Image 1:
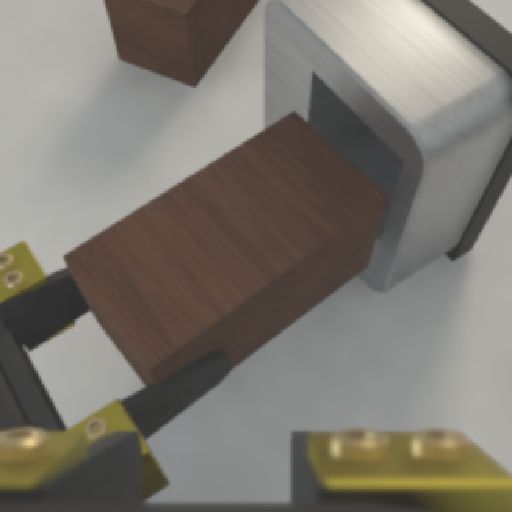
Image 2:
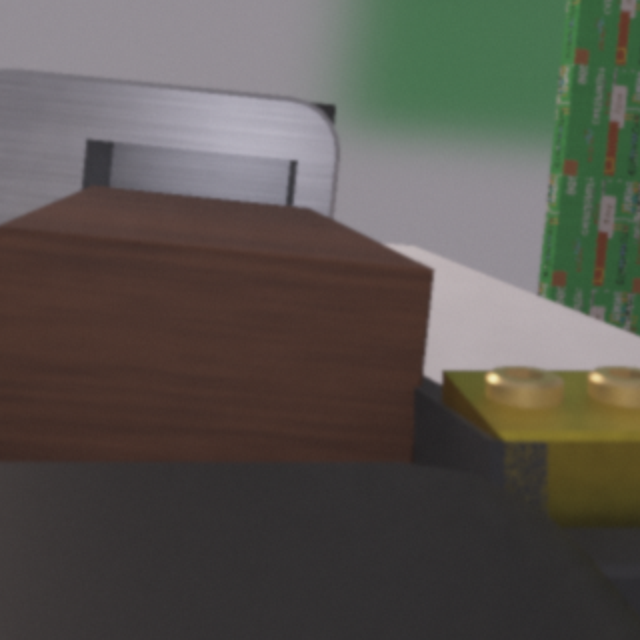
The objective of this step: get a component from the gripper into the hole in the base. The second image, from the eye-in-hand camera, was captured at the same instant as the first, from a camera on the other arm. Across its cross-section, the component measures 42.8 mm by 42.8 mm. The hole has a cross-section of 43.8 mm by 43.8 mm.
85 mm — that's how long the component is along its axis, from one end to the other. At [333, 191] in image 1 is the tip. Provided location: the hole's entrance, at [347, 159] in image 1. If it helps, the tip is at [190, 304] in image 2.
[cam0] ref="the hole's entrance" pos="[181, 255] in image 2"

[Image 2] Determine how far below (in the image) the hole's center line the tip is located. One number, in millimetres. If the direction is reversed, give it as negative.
+8.8
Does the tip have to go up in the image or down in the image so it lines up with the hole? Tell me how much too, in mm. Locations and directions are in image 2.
8.8 mm up
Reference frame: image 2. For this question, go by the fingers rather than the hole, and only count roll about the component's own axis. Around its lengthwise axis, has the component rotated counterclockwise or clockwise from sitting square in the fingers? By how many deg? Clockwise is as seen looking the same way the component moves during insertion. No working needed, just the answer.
6° clockwise
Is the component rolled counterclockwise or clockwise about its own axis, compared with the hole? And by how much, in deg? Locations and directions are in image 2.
0°
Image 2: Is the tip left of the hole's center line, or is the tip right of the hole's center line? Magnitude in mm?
2.4 mm right
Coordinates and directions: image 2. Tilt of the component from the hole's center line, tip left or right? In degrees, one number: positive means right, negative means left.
-5
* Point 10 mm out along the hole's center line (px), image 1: [323, 173]
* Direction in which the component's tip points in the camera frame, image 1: [0.78, -0.55, 0.30]
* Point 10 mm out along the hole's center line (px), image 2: [177, 261]
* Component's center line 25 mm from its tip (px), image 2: [191, 332]
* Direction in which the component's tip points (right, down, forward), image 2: [-0.08, 0.00, 1.00]
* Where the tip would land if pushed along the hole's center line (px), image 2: [193, 297]
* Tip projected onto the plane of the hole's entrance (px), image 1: [351, 181]
